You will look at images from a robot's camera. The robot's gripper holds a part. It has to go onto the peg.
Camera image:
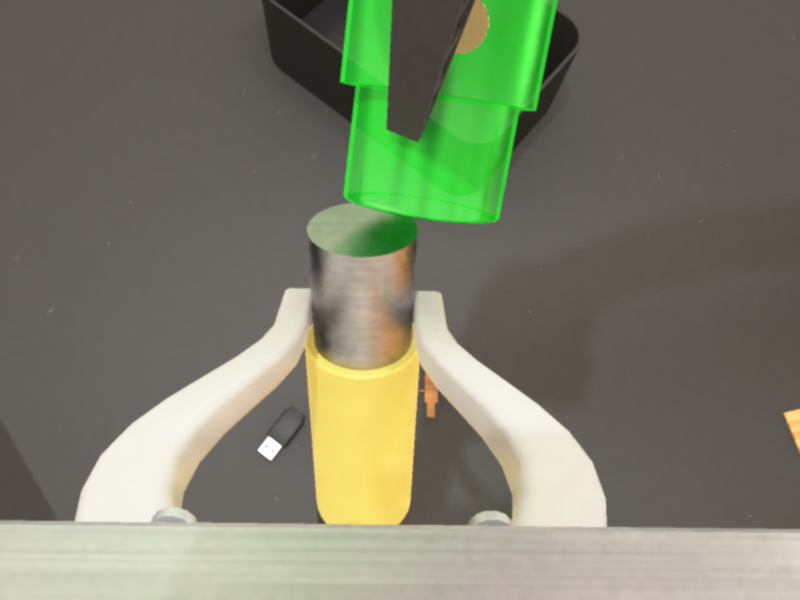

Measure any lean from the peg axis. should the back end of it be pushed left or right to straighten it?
left

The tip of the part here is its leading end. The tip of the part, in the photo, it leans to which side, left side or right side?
left

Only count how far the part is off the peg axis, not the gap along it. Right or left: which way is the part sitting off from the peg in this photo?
right

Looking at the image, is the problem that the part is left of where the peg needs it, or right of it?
It's right of it.

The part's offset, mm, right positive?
12.4 mm

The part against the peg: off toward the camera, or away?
toward the camera

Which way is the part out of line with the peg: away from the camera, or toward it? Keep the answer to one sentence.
It is out of line toward the camera.

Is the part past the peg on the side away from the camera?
No

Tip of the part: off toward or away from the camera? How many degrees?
Toward, 19°

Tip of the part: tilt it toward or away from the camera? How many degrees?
Away, 19°
